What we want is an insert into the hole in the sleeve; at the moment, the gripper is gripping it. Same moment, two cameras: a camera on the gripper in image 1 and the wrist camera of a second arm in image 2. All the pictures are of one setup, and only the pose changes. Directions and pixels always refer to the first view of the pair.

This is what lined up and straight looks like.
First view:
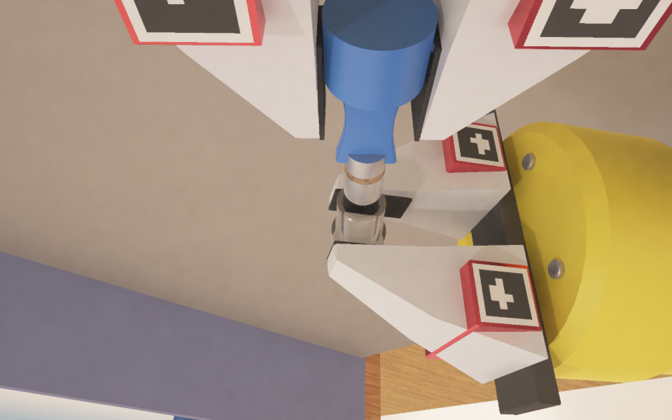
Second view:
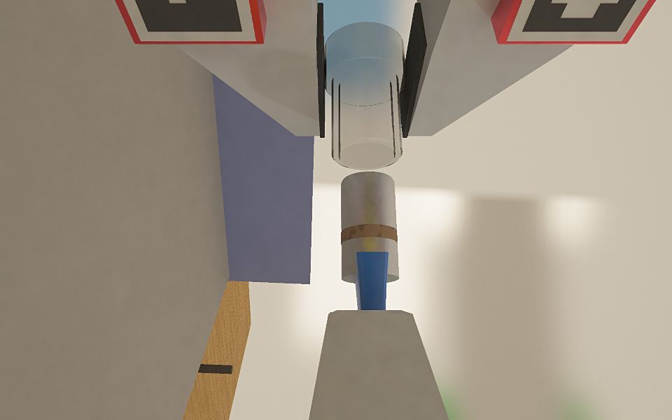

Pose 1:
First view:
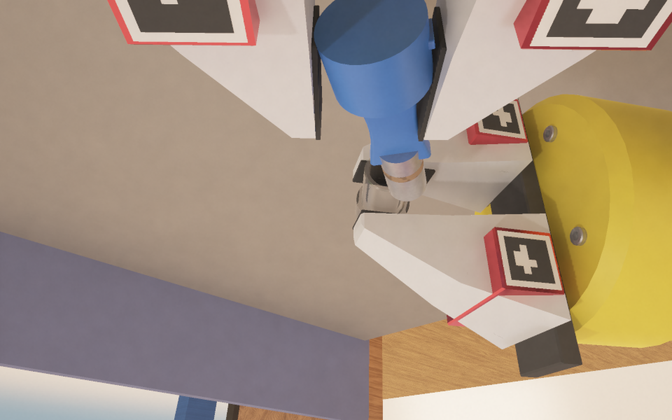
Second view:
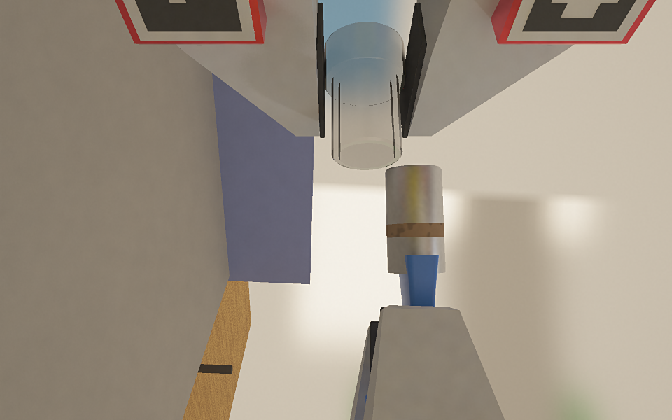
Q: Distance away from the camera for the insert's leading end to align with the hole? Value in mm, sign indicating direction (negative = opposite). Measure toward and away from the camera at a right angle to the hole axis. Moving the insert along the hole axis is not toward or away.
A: 6.5
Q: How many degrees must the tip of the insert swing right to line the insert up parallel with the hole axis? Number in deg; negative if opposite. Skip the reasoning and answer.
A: -14
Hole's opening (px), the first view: [388, 170]
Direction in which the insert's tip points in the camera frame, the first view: [0.26, 0.47, 0.85]

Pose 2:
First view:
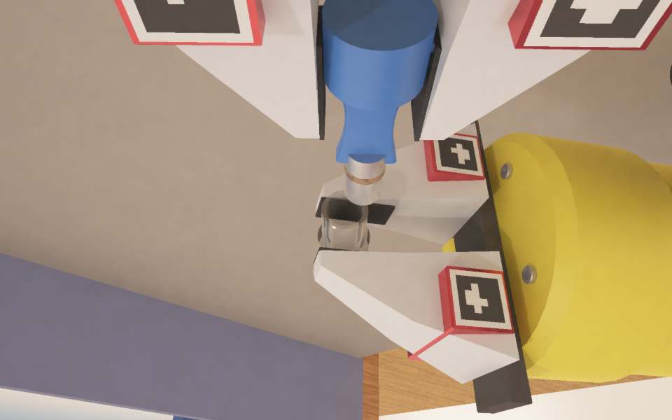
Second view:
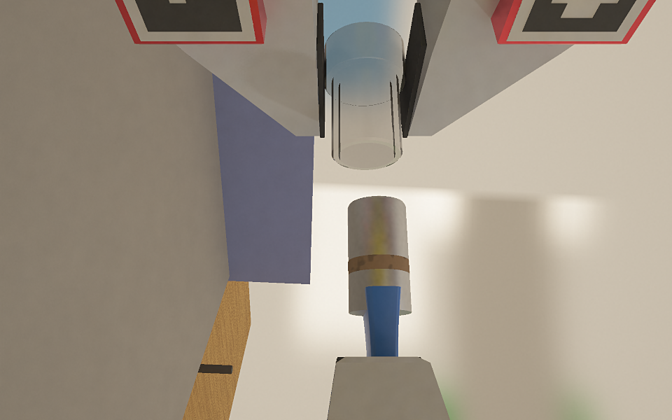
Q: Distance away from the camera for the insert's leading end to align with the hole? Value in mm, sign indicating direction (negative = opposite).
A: 0.8
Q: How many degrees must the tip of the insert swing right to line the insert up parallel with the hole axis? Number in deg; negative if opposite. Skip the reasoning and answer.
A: 0
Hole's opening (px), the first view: [344, 209]
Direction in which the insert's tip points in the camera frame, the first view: [0.00, 0.52, 0.85]

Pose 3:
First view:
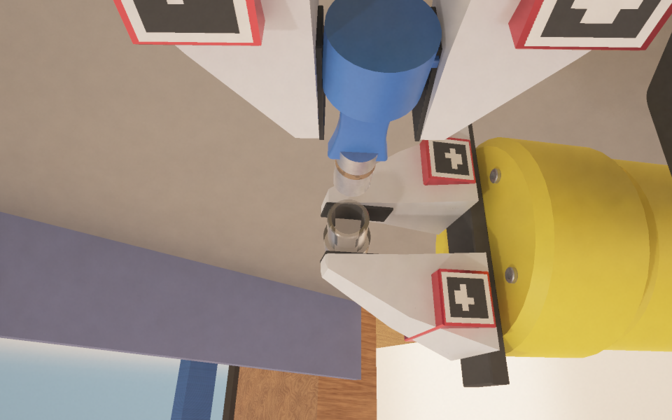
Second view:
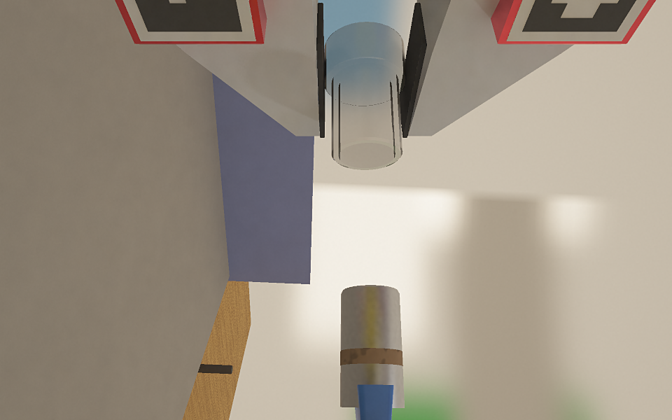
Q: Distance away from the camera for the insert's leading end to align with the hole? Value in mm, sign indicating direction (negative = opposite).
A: -0.1
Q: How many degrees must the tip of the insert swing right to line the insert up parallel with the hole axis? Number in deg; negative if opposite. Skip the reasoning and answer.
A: 3
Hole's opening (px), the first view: [348, 218]
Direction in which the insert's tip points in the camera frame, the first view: [-0.06, 0.42, 0.91]
